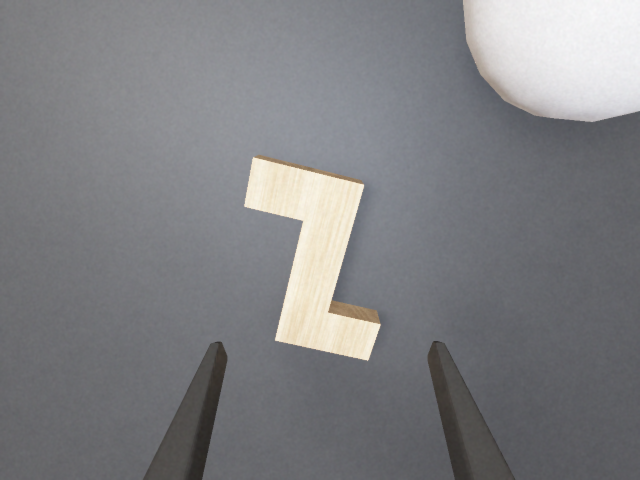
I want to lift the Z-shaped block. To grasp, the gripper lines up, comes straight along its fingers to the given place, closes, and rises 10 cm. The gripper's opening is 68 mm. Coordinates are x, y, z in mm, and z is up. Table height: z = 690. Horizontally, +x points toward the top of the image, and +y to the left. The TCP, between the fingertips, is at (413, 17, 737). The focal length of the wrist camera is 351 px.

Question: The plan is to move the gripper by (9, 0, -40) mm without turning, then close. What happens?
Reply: It's held firmly, and lifts cleanly.

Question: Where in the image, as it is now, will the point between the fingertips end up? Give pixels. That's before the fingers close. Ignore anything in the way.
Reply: (326, 275)

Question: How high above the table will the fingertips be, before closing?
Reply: 7 mm
